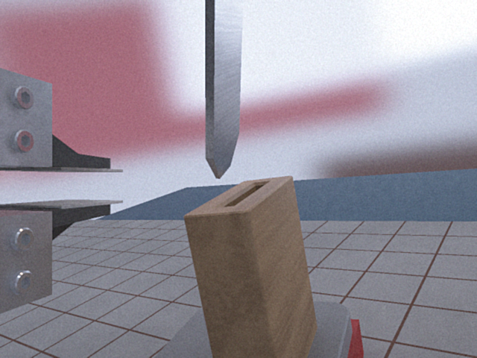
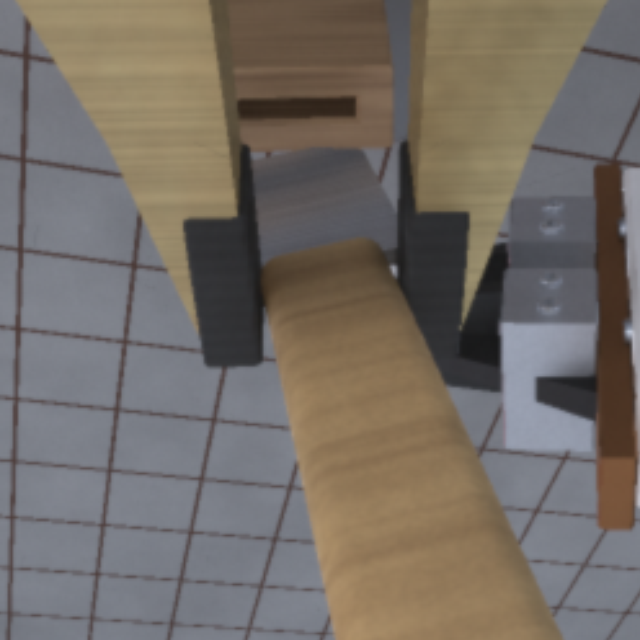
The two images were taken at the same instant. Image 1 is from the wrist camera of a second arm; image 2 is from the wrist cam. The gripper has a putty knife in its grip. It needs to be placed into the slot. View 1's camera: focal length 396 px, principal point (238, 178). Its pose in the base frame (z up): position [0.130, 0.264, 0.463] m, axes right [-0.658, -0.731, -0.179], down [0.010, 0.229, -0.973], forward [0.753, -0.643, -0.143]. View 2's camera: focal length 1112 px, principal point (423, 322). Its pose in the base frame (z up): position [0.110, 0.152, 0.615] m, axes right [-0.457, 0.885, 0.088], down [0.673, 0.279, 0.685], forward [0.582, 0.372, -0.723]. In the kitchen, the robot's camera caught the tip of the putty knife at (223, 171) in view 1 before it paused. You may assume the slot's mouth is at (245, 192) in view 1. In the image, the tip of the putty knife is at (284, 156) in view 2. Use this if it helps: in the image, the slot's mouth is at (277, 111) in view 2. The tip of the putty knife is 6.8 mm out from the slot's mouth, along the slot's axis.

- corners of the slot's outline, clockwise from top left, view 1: (217, 206), (255, 182), (267, 181), (232, 205)
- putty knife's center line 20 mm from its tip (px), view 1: (224, 100)
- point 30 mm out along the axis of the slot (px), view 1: (225, 85)
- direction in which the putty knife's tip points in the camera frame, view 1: [-0.03, 0.93, 0.36]
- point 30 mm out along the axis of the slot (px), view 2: (276, 214)
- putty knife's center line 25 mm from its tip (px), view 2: (301, 207)
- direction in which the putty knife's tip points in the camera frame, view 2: [-0.22, -0.45, 0.87]
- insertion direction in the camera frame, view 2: [-0.09, -0.69, 0.72]
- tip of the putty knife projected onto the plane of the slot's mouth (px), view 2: (284, 134)
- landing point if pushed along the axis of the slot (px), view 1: (228, 195)
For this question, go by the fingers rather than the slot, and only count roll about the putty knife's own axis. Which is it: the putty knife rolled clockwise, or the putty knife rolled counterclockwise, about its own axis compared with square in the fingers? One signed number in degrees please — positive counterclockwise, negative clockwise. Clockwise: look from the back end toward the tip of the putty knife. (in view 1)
9
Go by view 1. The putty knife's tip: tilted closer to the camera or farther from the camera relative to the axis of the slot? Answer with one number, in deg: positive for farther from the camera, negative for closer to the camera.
13
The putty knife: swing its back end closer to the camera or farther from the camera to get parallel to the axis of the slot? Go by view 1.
farther
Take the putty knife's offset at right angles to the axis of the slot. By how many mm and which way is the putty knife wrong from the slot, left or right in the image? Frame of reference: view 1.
5 mm left
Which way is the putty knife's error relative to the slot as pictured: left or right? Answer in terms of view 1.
Left
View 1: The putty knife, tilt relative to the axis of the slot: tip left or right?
left
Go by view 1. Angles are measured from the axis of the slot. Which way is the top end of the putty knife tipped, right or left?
It's tipped right.
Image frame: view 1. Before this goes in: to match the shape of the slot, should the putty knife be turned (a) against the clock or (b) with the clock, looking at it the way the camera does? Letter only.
b
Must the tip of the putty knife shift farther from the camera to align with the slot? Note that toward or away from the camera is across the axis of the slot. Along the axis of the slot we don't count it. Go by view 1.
no
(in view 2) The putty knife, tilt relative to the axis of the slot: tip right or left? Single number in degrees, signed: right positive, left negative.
-6
